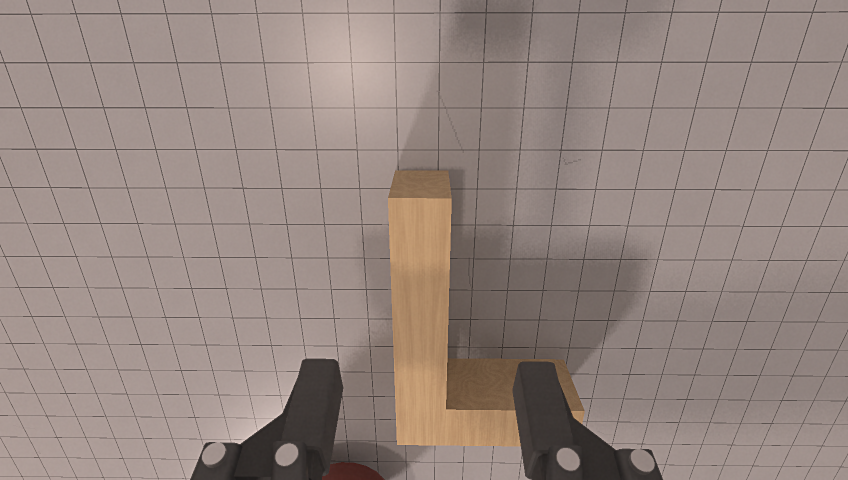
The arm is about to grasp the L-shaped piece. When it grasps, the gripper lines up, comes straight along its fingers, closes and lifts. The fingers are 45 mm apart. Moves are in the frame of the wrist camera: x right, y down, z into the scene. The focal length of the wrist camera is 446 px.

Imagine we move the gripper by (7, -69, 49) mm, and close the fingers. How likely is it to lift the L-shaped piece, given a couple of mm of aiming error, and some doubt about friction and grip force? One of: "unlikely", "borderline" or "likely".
borderline
